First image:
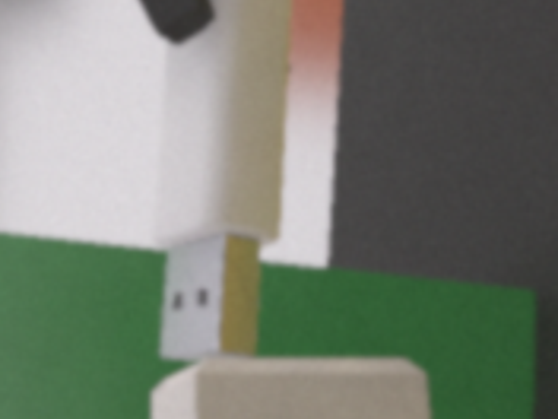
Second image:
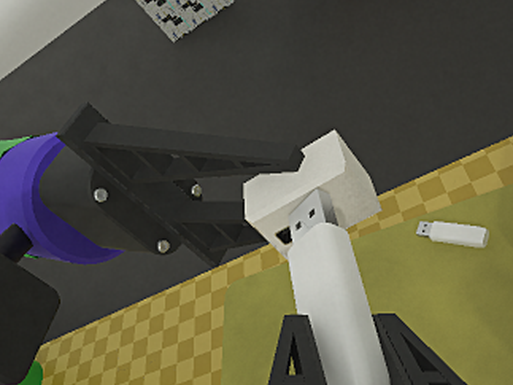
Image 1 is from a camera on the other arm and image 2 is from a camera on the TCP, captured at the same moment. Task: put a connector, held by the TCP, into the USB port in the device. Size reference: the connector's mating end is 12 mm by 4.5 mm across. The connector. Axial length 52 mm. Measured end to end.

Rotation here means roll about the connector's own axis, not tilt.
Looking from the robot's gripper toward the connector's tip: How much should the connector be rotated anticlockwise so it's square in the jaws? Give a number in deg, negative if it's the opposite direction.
+31.7
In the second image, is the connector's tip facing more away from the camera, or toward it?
away
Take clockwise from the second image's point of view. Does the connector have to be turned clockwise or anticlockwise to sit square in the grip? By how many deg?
31.7° anticlockwise
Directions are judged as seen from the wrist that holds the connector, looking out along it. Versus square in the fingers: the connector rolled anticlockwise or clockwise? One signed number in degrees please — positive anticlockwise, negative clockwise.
-31.7
